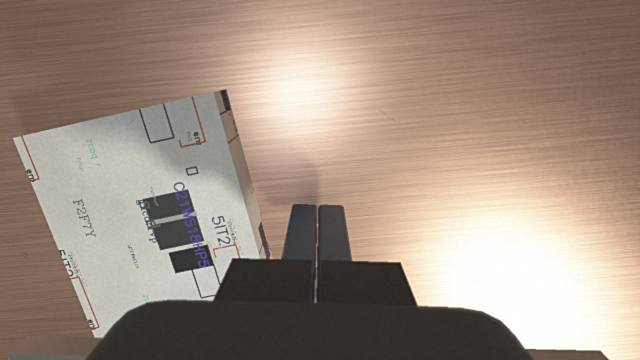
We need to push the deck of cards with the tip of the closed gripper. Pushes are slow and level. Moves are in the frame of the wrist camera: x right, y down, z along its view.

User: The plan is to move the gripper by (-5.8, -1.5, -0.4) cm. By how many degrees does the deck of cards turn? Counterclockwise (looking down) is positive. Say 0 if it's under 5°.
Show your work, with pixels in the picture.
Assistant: The push goes from (317, 223) to (151, 181).
In the picture, it goes mostly left.
The center of mass is at (167, 238). Projected to the push's height, it's at (163, 243).
The push's line passes above the center of mass.
Pushing left, above the center of mass, turns it counterclockwise.
Answer: 33

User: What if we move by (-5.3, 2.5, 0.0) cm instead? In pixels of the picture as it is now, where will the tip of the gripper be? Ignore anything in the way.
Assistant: (167, 292)
